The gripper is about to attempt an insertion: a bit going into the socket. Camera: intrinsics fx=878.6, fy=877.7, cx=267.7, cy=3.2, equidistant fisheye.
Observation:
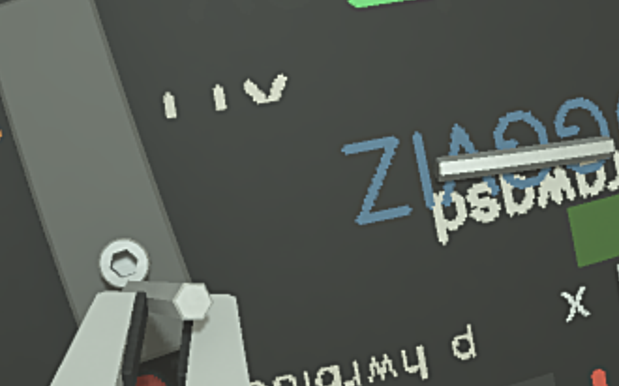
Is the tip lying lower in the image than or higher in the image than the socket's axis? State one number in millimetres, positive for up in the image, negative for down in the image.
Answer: -5
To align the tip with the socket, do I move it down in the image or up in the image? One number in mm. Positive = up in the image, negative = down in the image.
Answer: 5
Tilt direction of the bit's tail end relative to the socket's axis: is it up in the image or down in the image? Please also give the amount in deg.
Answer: Up, 3 deg
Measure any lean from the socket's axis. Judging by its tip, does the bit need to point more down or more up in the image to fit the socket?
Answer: up
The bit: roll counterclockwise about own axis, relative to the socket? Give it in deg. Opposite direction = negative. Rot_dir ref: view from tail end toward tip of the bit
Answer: -22
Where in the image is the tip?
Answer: (134, 294)
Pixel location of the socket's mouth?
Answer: (123, 263)
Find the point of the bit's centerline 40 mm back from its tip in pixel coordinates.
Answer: (189, 301)
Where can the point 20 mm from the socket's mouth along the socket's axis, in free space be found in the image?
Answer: (117, 268)
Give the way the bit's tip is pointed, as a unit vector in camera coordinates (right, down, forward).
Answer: [-0.32, 0.29, 0.90]
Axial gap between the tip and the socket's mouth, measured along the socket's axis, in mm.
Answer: Unclear when looking along the axis: probably 4 to 22 mm. A side view would help.
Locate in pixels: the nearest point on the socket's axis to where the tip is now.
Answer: (119, 266)
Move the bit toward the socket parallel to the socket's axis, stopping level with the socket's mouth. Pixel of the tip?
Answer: (137, 288)
